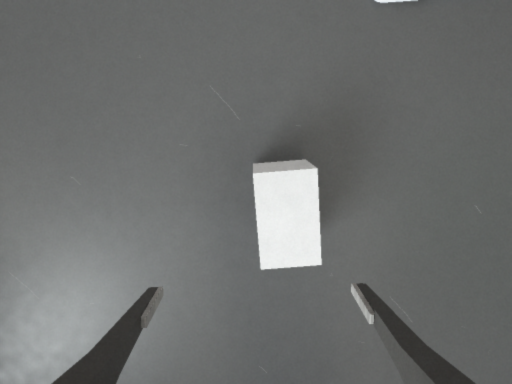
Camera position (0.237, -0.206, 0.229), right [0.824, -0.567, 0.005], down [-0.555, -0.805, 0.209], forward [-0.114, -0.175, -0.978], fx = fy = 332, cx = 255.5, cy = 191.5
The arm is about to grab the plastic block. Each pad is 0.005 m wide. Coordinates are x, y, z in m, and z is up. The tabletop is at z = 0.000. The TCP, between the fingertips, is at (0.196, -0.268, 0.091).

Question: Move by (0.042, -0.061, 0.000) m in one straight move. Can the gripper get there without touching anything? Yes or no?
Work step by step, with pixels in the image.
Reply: Path of the gripper's tip: (257, 288) to (404, 338)
Height above the table: 0.091 m to 0.091 m
Nothing is in the way.
Answer: Yes

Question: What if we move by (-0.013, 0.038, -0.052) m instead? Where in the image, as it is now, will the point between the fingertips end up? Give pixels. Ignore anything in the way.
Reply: (201, 208)

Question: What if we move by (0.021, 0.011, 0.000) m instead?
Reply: (282, 244)

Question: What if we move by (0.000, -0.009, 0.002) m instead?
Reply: (269, 305)

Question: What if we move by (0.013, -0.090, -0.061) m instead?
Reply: (348, 334)

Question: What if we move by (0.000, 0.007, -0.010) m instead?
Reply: (249, 267)

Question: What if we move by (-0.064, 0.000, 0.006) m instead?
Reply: (141, 368)
